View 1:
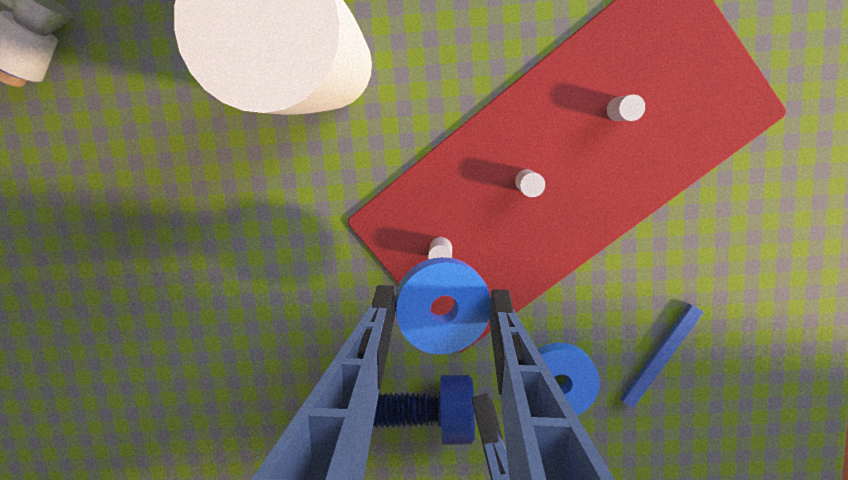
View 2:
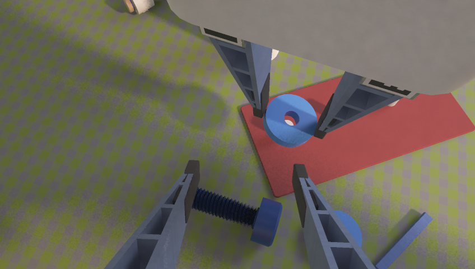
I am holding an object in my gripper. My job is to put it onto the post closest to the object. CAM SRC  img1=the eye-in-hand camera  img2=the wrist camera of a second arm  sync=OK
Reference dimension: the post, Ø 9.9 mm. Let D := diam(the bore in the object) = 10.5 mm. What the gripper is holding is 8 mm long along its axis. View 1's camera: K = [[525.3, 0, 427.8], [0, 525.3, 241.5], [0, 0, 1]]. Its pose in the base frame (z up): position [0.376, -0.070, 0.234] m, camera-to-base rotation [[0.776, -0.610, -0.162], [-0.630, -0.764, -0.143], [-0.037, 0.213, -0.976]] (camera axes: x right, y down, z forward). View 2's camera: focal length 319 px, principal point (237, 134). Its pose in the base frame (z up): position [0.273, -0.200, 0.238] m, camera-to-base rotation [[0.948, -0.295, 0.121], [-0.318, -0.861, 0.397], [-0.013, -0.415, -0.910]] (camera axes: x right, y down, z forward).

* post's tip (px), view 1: (440, 256)
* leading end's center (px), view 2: (288, 122)
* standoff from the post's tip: 26 mm
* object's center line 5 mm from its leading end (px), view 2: (290, 119)
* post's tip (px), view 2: (287, 125)
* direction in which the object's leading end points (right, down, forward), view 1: [-0.15, -0.22, 0.96]
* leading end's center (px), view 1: (440, 302)
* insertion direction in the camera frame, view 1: [0.04, -0.21, 0.98]
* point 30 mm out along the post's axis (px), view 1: (439, 276)
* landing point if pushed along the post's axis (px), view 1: (441, 282)
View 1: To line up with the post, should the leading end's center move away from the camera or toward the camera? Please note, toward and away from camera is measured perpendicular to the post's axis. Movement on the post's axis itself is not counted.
toward
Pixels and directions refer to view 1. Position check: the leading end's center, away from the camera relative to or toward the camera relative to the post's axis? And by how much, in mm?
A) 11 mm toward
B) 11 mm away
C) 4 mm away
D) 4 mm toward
B
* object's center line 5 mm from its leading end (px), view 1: (443, 306)
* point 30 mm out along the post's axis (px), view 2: (292, 106)
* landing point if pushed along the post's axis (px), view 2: (283, 138)
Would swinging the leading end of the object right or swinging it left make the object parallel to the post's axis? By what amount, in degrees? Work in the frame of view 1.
right, 11 degrees
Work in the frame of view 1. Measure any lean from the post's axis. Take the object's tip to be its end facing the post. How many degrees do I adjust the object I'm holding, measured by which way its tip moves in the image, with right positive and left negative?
11°
